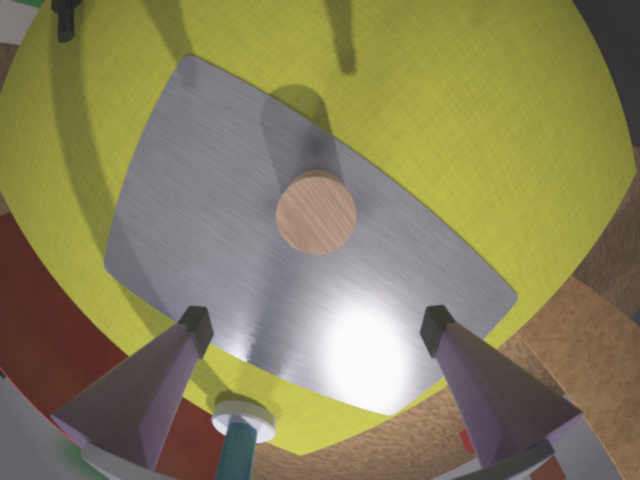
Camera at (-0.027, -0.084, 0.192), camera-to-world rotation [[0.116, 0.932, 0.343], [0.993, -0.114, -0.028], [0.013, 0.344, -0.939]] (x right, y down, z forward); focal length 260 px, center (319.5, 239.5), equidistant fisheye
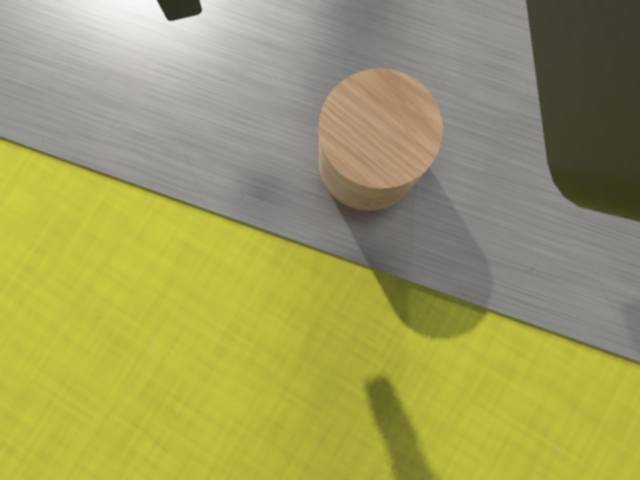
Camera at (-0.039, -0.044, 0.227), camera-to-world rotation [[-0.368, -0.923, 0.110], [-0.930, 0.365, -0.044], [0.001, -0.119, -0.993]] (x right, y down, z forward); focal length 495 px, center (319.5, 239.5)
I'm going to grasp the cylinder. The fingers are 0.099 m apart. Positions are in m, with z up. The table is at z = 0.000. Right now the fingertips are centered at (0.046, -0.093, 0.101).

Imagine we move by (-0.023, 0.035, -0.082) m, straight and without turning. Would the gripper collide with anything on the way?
Yes

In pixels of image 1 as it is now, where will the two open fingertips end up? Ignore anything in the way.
(291, 217) and (427, 219)
